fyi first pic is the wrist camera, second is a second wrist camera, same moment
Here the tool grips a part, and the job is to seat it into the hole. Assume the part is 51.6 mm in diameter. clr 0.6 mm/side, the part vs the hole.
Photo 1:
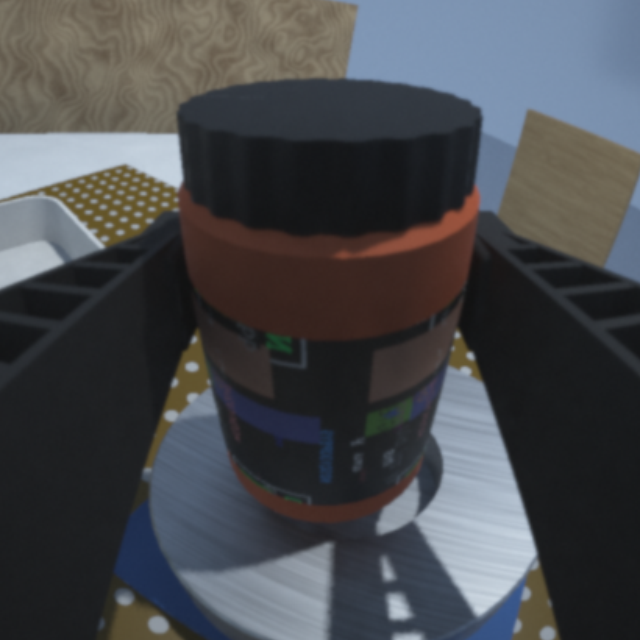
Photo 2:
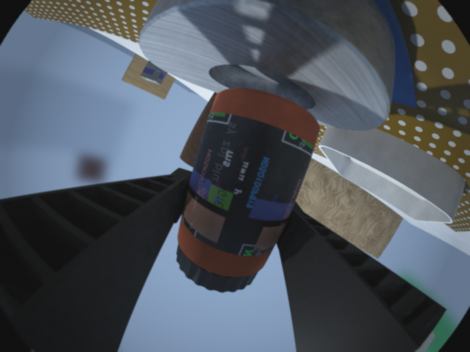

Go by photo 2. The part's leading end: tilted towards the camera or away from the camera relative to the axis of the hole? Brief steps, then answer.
If it were straight, the part would be seen about 81° from end-on
It's seen about 75° from end-on
Its tail end leans 81 - 75 = 6° towards the camera, so its leading end points away from the camera
Answer: away
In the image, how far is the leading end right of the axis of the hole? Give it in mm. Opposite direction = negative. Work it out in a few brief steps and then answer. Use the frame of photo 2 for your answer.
Leading end at (268, 110), hole at (261, 89)
Gap along the axis ≈ 8.8 mm
Pushed straight in, it lands at (274, 93)
Its miss has a component of 13.2 px right
Scale that way ≈ 2.08 px/mm
Offset = 13.2 / 2.08 = 6.3 mm
Answer: +6.3
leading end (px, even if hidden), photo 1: (325, 441)
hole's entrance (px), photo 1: (348, 459)
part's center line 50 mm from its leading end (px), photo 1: (327, 293)
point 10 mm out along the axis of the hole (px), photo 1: (350, 437)
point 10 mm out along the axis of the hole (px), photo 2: (255, 108)
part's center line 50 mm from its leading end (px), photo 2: (236, 205)
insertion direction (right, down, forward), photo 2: [0.30, -0.91, -0.27]
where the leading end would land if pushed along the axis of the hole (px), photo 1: (325, 460)
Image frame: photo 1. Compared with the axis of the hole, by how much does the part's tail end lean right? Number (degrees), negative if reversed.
+1
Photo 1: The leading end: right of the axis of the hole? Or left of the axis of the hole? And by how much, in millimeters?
left, 6.3 mm
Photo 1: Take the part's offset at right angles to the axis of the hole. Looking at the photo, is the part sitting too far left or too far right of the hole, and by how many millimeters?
Too far left, 6.3 mm
